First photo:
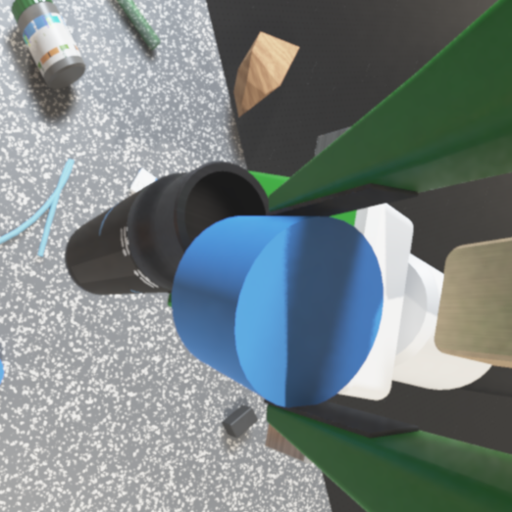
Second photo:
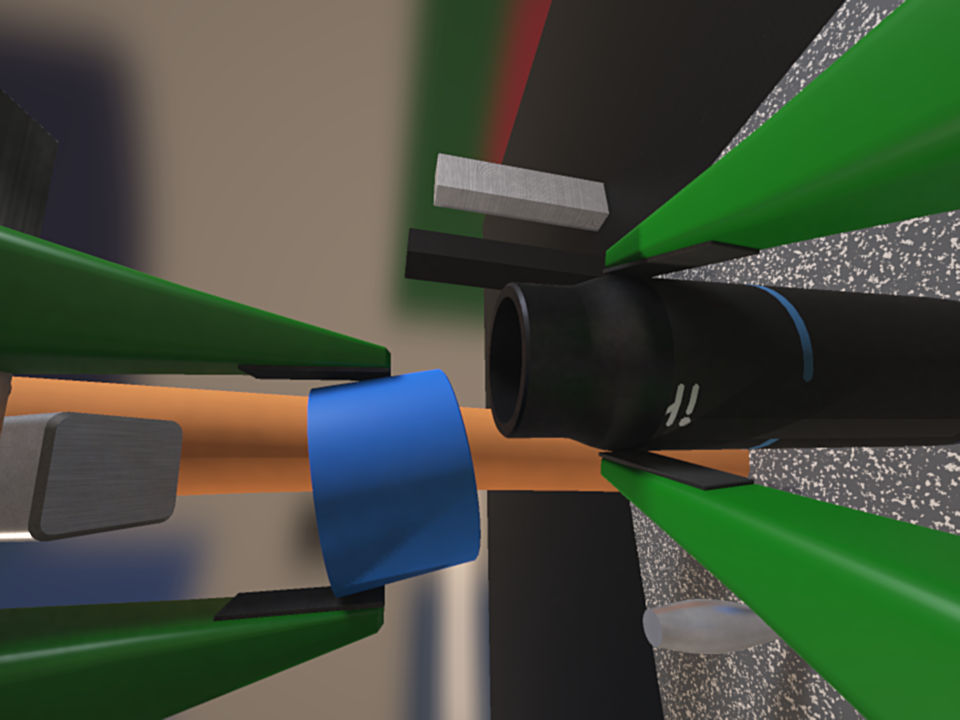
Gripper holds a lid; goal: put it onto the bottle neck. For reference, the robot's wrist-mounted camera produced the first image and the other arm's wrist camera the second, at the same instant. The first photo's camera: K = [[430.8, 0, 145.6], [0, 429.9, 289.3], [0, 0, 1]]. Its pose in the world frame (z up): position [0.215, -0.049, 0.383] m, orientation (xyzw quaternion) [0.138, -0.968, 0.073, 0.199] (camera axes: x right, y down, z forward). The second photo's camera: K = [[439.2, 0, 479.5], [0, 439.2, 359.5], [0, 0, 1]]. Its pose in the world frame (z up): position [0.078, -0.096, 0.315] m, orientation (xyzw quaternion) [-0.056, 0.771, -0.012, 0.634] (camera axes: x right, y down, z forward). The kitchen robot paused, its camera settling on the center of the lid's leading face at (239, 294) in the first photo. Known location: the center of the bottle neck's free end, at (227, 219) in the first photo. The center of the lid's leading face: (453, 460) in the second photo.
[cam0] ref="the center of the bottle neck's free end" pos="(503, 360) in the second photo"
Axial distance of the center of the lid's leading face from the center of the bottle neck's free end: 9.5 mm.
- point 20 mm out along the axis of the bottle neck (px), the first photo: (281, 203)
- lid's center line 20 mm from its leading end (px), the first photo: (303, 311)
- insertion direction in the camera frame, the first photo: [-0.40, 0.02, 0.92]
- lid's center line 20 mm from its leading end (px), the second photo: (345, 483)
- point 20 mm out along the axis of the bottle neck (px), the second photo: (400, 357)
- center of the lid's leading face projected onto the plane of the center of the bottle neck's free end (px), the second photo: (502, 459)
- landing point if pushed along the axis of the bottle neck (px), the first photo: (216, 294)
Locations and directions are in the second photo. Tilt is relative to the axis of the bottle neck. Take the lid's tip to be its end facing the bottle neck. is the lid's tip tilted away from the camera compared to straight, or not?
yes
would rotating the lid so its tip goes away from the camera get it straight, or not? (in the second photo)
no
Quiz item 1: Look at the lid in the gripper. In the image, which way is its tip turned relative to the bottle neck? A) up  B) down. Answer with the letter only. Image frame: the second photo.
A
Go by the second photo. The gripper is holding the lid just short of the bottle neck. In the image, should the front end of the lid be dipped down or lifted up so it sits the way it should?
down
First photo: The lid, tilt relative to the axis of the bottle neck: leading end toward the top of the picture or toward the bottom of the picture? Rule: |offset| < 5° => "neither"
up
